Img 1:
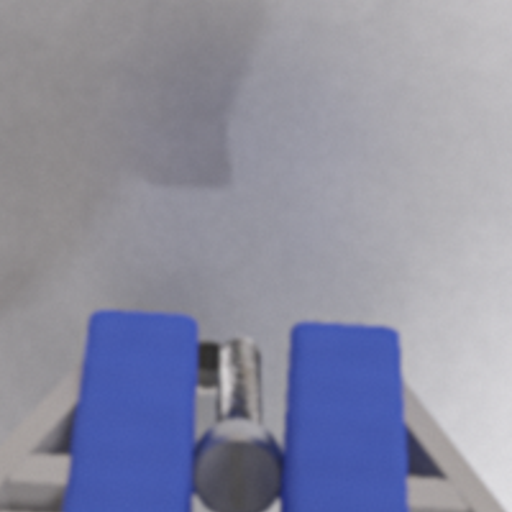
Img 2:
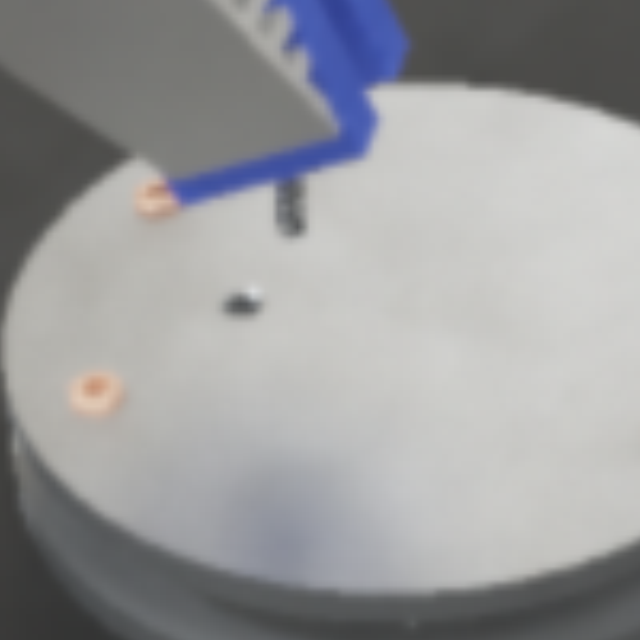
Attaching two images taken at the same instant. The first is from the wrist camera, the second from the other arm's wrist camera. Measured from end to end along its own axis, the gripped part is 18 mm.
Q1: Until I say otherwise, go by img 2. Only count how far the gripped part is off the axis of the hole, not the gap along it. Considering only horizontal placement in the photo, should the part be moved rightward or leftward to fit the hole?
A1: It should be moved leftward.
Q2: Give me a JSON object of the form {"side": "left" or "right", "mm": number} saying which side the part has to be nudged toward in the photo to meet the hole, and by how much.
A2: {"side": "left", "mm": 5.3}
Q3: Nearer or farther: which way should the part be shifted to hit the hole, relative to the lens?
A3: Farther
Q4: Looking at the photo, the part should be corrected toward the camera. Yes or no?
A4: No
